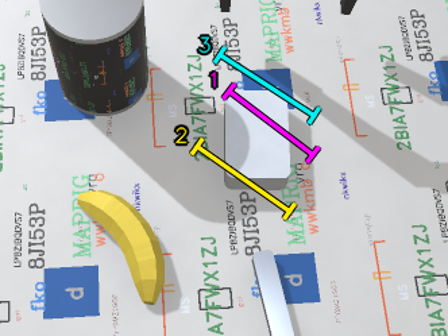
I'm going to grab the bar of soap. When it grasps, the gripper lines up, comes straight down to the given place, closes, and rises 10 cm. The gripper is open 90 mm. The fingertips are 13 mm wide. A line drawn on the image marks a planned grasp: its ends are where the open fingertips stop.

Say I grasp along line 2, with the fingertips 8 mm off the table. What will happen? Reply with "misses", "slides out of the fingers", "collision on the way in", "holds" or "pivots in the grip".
slides out of the fingers
